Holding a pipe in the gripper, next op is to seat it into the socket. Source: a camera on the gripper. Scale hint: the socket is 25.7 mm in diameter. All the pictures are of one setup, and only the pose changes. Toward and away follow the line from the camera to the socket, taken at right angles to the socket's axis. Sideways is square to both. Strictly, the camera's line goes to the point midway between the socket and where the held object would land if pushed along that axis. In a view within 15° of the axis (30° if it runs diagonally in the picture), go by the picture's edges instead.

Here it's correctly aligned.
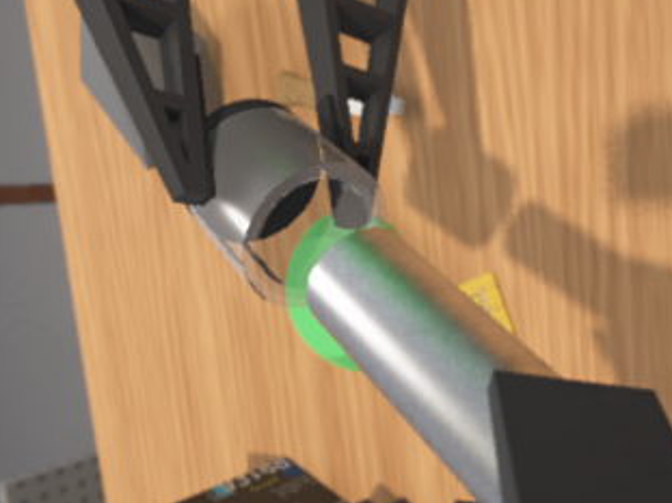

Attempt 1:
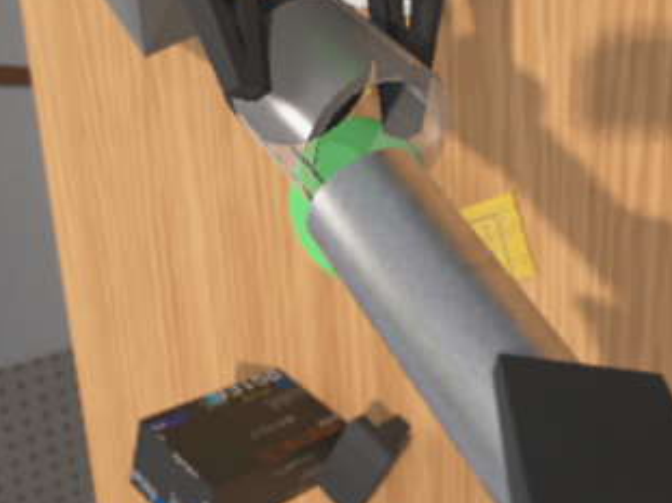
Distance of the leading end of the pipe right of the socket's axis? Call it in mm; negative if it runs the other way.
-8.5
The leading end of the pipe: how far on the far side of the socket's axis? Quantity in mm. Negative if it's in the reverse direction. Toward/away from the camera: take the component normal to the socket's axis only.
-8.7
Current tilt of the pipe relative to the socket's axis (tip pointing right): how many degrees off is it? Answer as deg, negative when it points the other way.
6
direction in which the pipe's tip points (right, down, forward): [-0.54, -0.75, 0.38]

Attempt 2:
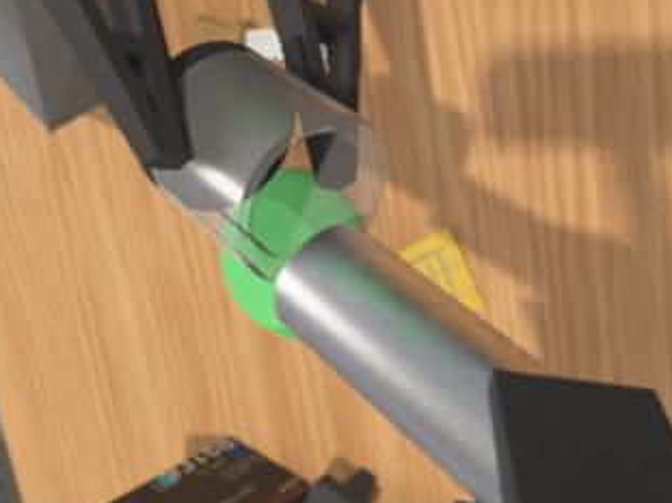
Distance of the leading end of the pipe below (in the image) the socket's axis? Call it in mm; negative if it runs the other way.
9.9
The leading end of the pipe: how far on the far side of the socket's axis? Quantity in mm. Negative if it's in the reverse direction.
7.3
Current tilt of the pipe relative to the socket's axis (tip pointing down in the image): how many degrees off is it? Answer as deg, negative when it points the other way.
0
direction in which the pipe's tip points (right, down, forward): [-0.67, -0.54, 0.50]

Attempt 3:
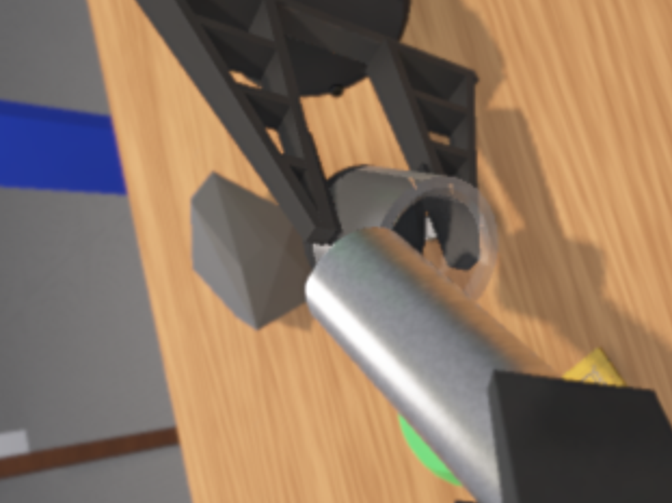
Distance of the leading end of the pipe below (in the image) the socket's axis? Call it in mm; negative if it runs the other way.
10.4
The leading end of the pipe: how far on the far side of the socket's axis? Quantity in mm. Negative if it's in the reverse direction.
-23.9
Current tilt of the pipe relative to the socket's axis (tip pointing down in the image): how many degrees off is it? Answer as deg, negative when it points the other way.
-17
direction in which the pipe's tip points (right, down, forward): [-0.56, -0.55, 0.62]
